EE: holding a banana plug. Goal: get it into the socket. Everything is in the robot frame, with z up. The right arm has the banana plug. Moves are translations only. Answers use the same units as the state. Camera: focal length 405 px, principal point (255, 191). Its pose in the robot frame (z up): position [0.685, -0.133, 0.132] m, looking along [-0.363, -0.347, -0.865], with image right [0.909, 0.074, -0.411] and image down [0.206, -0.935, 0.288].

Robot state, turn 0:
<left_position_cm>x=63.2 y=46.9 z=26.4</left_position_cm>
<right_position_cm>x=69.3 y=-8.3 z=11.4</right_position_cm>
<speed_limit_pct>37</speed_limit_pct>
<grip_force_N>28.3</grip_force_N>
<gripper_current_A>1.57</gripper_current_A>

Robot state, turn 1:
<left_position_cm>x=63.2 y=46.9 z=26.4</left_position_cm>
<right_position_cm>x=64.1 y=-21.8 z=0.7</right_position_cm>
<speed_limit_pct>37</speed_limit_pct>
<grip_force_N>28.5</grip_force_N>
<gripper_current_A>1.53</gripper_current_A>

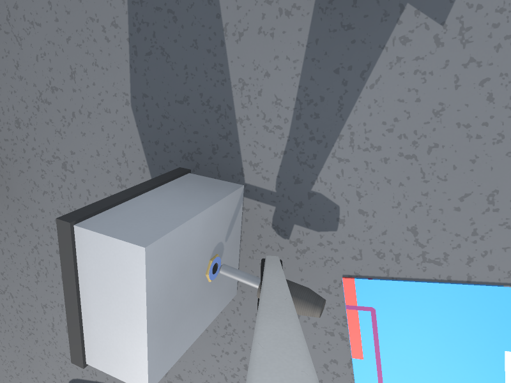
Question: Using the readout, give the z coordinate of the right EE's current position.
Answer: 0.7
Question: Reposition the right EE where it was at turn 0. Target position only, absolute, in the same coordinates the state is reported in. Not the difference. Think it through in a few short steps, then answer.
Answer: Now at x=64.1 y=-21.8 z=0.7
Move by x=5.2 y=13.5 z=10.7
x: 64.1 + 5.2 = 69.3
y: -21.8 + 13.5 = -8.3
z: 0.7 + 10.7 = 11.4
=> x=69.3 y=-8.3 z=11.4
